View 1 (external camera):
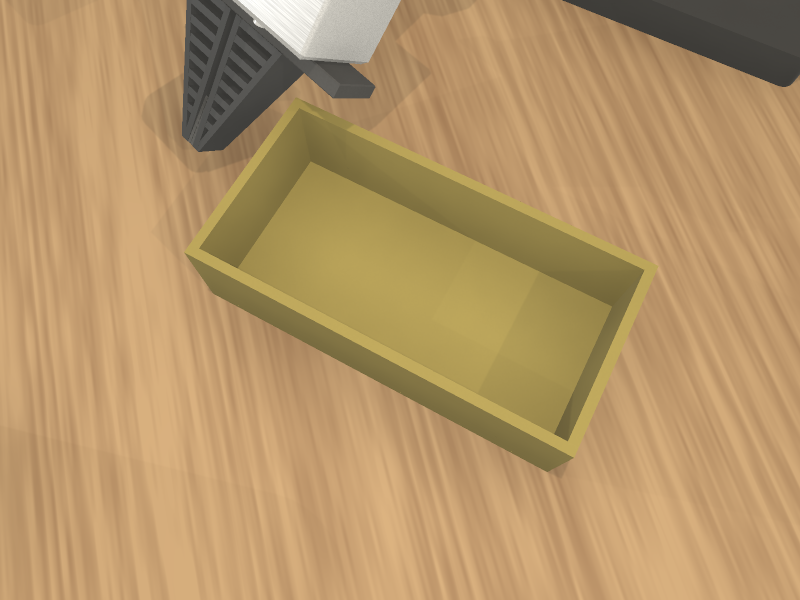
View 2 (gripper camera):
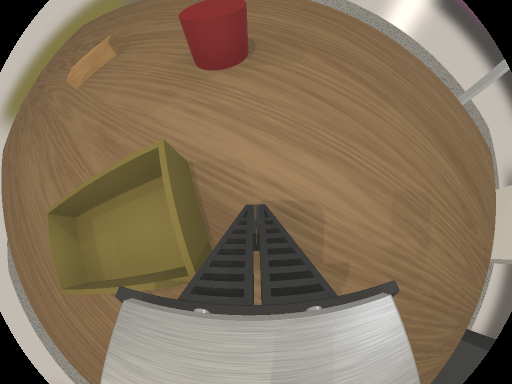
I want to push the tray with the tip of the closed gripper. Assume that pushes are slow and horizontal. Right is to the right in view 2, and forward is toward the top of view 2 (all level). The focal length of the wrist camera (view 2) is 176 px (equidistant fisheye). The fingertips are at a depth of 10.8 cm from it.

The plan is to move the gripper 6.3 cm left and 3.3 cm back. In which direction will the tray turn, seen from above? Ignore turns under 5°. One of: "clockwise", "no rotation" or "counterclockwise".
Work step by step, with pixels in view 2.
The push goes from (255, 213) to (162, 259).
In view 2, it goes mostly left.
The center of mass is at (111, 236).
The push's line passes below the center of mass.
Pushing left, below the center of mass, turns it clockwise.
Answer: clockwise
